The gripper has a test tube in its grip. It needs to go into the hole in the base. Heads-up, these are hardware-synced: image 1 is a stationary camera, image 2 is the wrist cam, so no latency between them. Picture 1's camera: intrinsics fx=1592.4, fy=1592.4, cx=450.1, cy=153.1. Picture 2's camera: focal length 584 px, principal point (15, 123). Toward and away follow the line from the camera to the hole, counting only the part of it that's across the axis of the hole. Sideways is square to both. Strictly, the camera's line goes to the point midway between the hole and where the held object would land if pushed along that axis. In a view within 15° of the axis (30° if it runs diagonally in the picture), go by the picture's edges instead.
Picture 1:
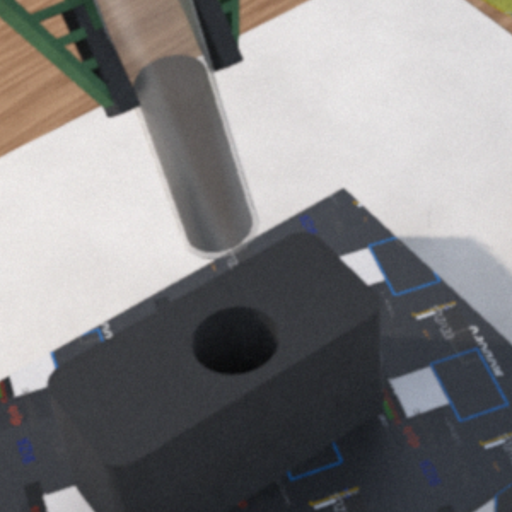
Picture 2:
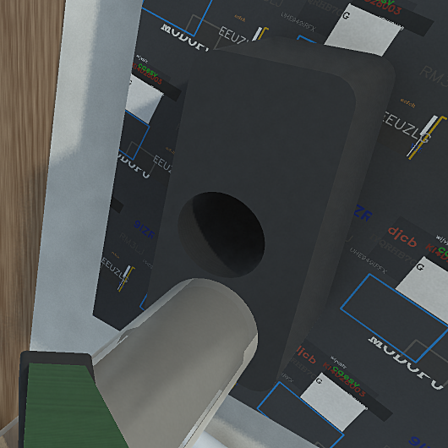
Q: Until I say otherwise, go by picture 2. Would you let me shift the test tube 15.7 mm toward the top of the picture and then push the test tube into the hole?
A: No. Swing the test tube's back end 7° further from the camera, pivoting on its tip. Then make that move, and push it straight in.
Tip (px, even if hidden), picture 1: (220, 230)
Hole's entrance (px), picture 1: (235, 340)
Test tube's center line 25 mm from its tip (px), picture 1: (202, 175)
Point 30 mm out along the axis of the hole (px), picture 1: (226, 278)
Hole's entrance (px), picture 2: (219, 235)
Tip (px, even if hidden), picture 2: (208, 324)
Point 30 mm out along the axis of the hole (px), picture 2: (174, 269)
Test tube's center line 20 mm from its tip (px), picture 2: (179, 356)
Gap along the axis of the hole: 34.8 mm
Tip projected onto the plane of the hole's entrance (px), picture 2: (257, 274)
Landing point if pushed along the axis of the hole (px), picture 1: (231, 303)
